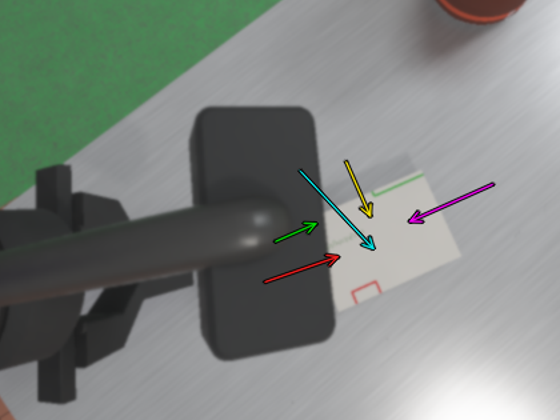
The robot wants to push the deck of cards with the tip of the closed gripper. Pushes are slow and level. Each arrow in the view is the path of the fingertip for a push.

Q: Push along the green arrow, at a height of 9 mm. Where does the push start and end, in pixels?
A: From (275, 241) to (315, 223)

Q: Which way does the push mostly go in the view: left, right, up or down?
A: right

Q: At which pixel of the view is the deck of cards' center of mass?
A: (379, 239)

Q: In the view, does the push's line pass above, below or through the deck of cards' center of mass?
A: Above it

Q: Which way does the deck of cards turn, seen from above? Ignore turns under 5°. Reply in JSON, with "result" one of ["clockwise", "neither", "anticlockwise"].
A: {"result": "clockwise"}
